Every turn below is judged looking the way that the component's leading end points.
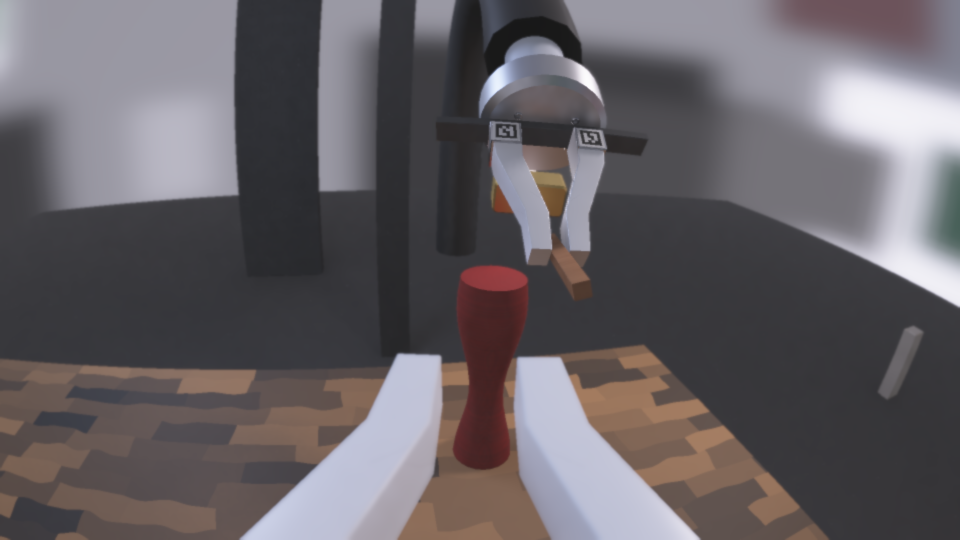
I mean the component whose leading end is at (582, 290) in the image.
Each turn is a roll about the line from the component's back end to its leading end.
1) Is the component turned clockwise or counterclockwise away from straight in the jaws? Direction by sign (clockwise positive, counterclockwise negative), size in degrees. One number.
+17
